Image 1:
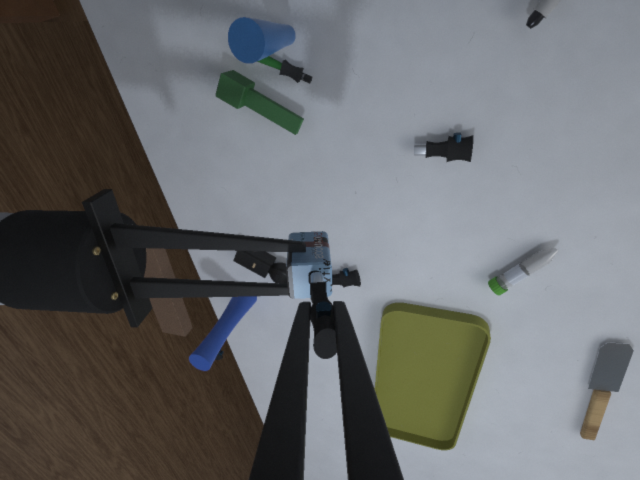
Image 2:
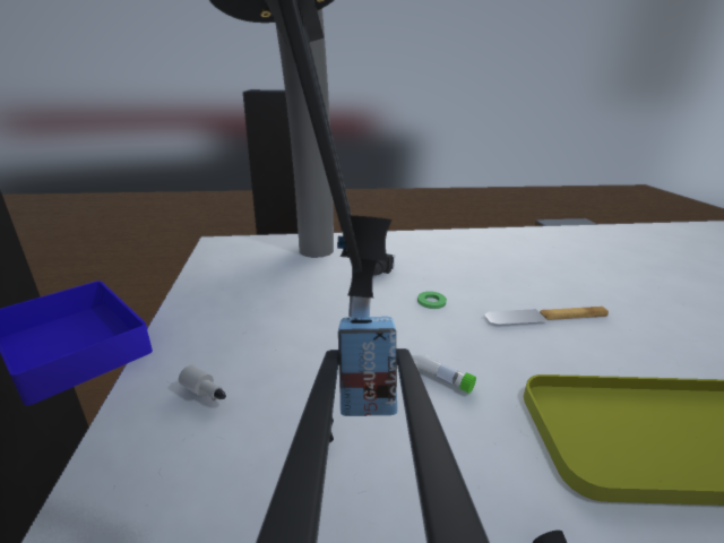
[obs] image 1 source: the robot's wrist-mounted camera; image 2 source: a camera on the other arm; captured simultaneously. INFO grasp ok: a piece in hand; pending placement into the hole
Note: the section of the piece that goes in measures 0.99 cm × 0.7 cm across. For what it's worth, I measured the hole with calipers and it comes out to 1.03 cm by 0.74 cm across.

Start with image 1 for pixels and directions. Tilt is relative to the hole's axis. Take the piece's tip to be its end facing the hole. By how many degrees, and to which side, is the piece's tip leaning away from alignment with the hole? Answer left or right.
4 degrees, left
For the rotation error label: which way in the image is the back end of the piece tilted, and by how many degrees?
Right, 4°
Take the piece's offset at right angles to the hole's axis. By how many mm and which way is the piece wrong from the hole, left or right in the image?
1.0 mm right
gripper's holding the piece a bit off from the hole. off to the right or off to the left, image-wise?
to the right
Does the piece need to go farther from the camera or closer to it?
Farther from the camera, by 1.1 mm.
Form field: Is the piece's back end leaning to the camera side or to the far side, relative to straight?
The back end leans 6° to the far side.
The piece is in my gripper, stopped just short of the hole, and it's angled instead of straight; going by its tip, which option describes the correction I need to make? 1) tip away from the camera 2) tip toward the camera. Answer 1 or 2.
1
